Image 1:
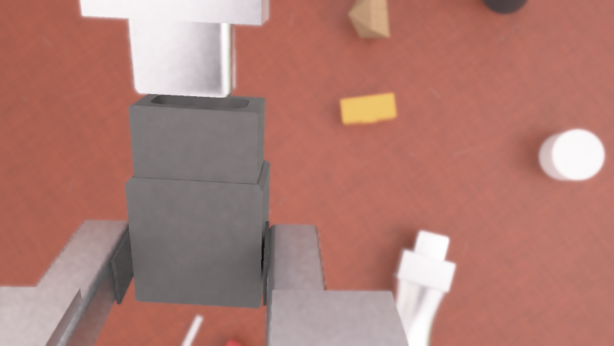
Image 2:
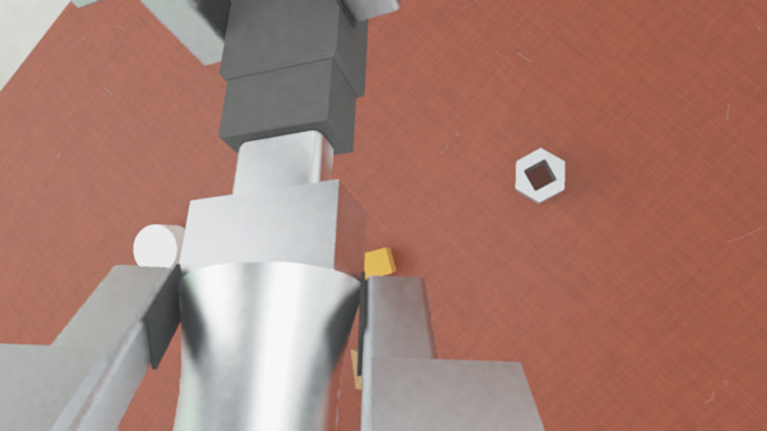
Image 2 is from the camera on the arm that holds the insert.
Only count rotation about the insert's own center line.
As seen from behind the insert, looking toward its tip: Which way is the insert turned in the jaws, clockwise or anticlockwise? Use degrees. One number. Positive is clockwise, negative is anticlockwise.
-22
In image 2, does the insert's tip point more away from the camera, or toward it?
away
